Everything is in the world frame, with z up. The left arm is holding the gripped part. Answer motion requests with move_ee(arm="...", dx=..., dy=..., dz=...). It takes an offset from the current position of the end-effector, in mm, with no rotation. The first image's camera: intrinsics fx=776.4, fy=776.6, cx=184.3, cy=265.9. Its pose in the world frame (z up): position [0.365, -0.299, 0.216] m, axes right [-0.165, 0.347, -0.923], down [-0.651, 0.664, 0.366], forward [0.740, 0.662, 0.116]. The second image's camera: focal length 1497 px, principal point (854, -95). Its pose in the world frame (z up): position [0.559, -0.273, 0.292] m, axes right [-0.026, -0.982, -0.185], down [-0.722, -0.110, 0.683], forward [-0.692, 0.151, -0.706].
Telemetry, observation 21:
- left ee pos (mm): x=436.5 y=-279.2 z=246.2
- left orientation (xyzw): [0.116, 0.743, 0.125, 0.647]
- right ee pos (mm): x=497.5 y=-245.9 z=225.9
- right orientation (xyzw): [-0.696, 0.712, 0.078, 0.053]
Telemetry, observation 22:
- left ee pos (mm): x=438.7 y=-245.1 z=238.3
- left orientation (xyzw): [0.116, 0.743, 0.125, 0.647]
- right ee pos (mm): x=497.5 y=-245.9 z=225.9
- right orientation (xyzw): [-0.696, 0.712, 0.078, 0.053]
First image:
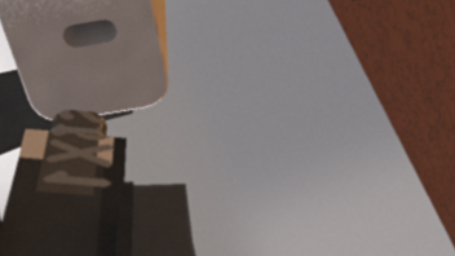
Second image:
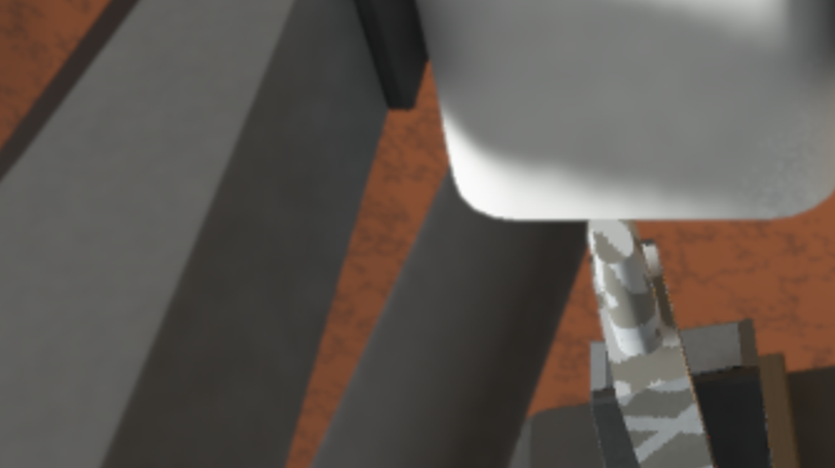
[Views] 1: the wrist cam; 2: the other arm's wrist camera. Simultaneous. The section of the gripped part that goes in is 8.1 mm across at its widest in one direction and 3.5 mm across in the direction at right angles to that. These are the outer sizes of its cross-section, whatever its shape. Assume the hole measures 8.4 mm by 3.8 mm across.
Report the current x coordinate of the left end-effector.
438.7 mm
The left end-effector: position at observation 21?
x=436.5 y=-279.2 z=246.2
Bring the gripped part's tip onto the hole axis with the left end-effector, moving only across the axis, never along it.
move_ee(arm="left", dx=-0.5, dy=-6.3, dz=-3.8)
